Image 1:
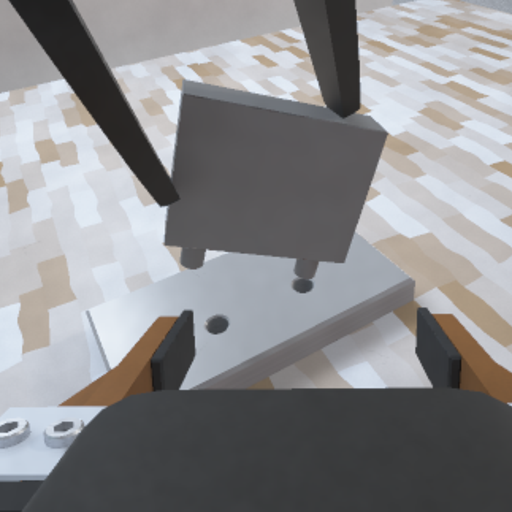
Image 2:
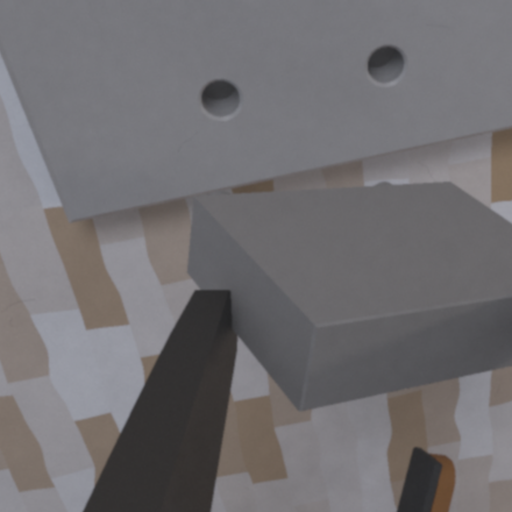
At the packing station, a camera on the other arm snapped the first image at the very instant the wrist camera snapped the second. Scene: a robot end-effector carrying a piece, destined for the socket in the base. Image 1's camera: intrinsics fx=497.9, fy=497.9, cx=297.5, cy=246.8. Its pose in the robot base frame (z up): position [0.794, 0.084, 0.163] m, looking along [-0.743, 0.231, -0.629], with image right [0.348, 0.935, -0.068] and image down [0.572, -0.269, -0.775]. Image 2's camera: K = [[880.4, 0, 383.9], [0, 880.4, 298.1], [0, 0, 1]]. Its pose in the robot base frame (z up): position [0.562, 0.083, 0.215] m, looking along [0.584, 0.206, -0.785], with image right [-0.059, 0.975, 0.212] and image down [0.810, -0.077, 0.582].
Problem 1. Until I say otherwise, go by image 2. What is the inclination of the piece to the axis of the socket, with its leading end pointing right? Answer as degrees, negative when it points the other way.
-20
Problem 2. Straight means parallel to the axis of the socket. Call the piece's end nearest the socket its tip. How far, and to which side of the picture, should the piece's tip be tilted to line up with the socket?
20° to the right
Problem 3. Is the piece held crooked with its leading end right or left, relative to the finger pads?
Left
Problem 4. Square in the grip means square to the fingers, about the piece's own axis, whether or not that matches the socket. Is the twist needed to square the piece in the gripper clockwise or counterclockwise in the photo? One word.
counterclockwise
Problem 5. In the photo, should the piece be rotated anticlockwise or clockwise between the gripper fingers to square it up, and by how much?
It should be rotated 13° anticlockwise between the fingers.
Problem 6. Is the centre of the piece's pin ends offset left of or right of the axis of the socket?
Left
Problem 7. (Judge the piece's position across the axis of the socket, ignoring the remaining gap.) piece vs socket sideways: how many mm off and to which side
9 mm, left
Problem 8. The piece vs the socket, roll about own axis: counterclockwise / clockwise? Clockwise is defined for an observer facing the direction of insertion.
Clockwise
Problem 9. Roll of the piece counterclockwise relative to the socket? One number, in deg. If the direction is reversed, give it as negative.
-20
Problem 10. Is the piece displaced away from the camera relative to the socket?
Yes
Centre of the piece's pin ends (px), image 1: (249, 269)
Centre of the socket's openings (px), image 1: (261, 303)
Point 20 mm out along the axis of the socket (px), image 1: (255, 268)
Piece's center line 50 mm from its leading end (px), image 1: (280, 136)
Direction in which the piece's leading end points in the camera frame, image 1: [-0.24, 0.84, 0.48]
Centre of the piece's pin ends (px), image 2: (302, 201)
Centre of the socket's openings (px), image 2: (304, 83)
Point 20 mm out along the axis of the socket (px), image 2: (317, 117)
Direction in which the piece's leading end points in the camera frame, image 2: [-0.53, -0.49, 0.69]
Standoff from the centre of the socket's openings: 33 mm
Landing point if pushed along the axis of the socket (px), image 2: (284, 136)
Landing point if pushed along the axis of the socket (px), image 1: (260, 330)
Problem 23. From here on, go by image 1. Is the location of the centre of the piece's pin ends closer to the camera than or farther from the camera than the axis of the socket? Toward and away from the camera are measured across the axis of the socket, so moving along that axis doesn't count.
Closer
